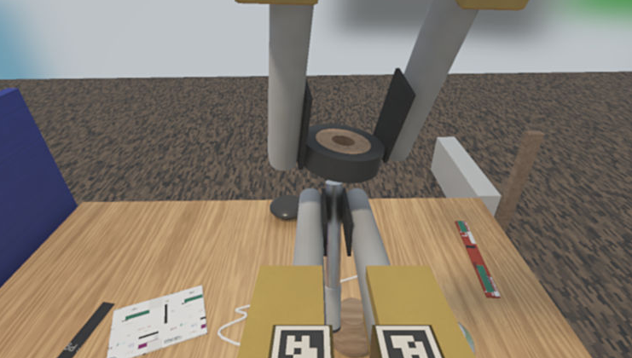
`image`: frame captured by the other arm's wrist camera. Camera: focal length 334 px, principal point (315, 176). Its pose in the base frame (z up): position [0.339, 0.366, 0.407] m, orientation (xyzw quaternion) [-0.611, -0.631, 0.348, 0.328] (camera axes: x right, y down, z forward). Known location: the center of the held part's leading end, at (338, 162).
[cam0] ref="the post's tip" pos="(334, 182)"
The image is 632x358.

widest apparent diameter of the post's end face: 17 px
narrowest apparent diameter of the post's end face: 5 px
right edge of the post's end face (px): (342, 182)
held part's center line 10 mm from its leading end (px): (342, 144)
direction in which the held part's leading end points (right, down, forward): [-0.15, 0.85, 0.51]
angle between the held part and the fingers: 20°
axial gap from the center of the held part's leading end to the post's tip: 16 mm
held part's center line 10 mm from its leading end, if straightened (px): (339, 142)
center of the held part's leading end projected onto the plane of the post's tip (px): (338, 193)
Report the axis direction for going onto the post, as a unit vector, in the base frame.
[0.29, 0.00, -0.96]
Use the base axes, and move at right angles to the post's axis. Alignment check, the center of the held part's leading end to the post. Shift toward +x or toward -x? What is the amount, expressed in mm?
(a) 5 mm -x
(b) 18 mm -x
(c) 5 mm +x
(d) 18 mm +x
b
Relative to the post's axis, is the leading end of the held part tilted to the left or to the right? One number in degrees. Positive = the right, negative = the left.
-9
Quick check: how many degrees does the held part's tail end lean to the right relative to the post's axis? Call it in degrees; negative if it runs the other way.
9
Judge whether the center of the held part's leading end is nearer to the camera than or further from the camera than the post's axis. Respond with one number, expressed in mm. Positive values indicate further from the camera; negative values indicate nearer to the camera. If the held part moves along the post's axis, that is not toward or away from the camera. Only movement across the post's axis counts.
-19
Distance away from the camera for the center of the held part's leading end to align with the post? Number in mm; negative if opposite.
19
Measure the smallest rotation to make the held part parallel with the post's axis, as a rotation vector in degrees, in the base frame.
[9, -14, 3]
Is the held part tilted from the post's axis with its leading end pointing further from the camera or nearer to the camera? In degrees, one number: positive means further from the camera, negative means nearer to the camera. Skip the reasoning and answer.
14
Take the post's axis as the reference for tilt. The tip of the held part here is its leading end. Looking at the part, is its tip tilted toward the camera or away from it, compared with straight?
away
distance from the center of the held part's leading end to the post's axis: 19 mm
